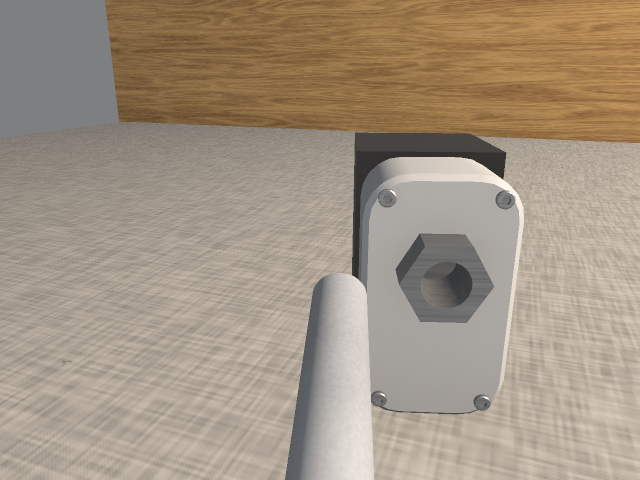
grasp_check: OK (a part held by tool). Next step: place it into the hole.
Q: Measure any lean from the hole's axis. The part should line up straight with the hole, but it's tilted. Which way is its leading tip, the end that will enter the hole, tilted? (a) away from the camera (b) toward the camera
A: b
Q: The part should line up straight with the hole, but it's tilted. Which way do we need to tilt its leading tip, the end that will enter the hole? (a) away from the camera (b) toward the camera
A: a
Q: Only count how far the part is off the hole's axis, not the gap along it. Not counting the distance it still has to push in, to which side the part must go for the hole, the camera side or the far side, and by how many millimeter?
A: To the far side, 7.7 mm.
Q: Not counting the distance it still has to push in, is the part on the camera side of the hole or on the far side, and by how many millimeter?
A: On the camera side, 7.7 mm.
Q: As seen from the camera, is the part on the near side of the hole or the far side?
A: near
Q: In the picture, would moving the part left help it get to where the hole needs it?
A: No
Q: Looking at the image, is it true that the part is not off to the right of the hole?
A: Yes
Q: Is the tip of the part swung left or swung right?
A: It's swung right.
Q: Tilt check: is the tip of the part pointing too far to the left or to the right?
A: right
